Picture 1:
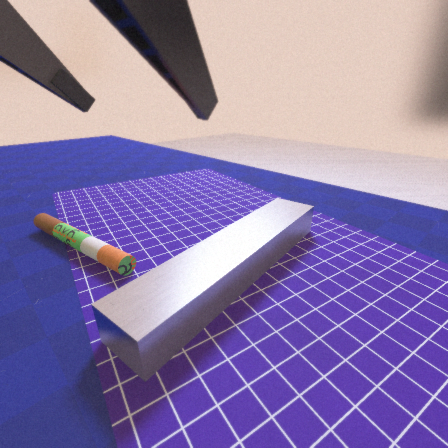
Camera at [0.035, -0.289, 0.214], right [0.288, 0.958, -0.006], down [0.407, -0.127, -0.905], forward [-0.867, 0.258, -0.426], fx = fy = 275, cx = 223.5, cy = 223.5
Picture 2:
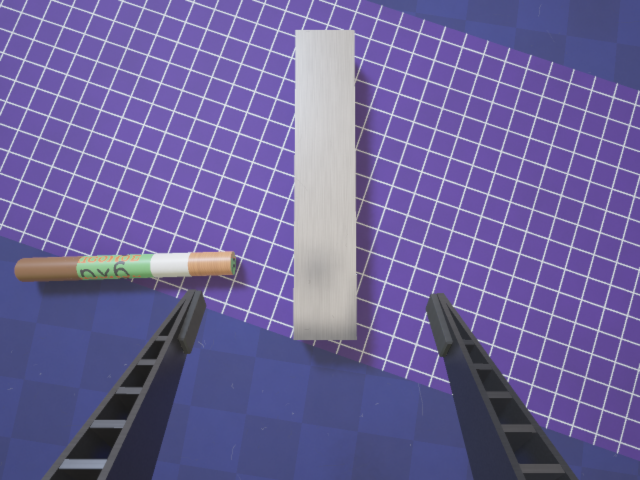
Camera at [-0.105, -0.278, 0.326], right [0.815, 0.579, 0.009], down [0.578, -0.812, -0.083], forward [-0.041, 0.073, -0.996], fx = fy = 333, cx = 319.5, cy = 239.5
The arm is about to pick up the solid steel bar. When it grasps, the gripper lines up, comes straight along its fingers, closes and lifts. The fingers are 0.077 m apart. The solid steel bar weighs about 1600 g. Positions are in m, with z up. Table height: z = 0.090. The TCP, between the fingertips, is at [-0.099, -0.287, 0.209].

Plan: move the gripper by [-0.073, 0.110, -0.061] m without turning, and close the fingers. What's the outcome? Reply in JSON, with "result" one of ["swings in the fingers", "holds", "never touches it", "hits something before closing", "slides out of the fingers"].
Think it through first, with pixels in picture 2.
Open fingertips: [255, 50] and [392, 53]
Their height above the table: 0.058 m
Way in: clear.
Between the pads: nothing. They close 0.040 m to the side of it.
Answer: {"result": "never touches it"}

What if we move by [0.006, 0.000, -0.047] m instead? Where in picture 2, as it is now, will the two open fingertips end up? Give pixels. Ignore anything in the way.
[247, 296] and [405, 298]

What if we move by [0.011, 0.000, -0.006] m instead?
[234, 313] and [445, 315]

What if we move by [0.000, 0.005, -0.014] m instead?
[224, 284] and [421, 287]

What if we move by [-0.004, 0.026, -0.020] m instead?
[251, 236] and [438, 239]

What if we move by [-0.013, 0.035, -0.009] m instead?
[240, 198] and [442, 201]

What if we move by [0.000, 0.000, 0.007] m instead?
[197, 299] and [434, 302]

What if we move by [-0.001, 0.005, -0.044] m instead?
[240, 280] and [401, 282]
